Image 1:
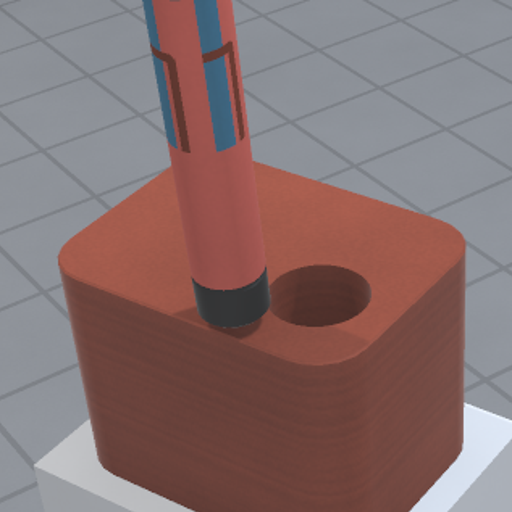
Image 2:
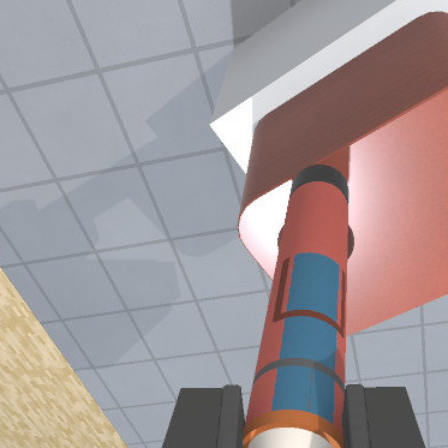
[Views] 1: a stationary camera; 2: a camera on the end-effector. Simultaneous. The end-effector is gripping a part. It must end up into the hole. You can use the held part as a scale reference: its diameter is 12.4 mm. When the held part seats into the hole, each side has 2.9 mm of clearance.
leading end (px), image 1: (234, 307)
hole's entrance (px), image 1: (318, 295)
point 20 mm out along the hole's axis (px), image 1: (311, 193)
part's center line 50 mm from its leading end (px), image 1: (193, 40)
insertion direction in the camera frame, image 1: [0.05, 0.74, 0.67]
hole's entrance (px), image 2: (315, 243)
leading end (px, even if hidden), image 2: (319, 190)
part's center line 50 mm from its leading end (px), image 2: (303, 343)
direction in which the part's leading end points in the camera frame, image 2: [0.08, -0.66, 0.74]
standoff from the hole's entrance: 2.0 mm
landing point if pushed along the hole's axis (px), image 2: (319, 185)
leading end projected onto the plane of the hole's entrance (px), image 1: (235, 317)
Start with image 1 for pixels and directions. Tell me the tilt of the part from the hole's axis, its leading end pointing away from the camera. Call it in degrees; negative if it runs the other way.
4
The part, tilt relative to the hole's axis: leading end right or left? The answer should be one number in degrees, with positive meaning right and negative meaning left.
2
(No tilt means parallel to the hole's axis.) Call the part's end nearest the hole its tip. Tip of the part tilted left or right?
Right
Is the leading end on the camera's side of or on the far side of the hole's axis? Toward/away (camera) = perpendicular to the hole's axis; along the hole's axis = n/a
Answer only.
camera's side
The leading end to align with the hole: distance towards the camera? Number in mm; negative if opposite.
-4.5
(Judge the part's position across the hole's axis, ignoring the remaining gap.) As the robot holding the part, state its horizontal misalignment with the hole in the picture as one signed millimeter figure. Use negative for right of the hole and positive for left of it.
+14.3 mm
